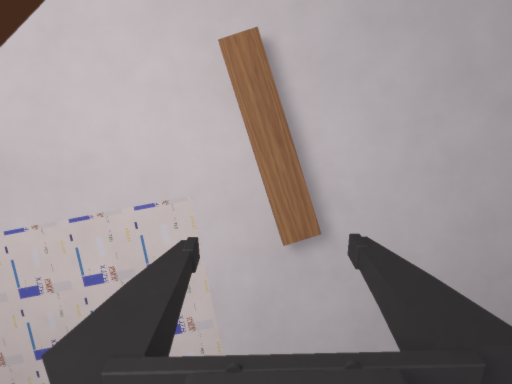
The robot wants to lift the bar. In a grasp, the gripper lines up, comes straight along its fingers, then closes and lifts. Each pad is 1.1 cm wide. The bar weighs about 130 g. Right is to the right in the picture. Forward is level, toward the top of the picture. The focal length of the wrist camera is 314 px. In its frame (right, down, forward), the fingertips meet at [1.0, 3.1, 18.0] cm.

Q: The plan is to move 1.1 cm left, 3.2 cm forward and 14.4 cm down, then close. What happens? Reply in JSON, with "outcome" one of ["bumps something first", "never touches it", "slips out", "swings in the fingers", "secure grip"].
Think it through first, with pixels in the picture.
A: Open fingertips: [212, 181] and [295, 180]
Their height above the table: 1.5 cm
Way in: a finger hits the bar at [302, 189].
Answer: {"outcome": "bumps something first"}
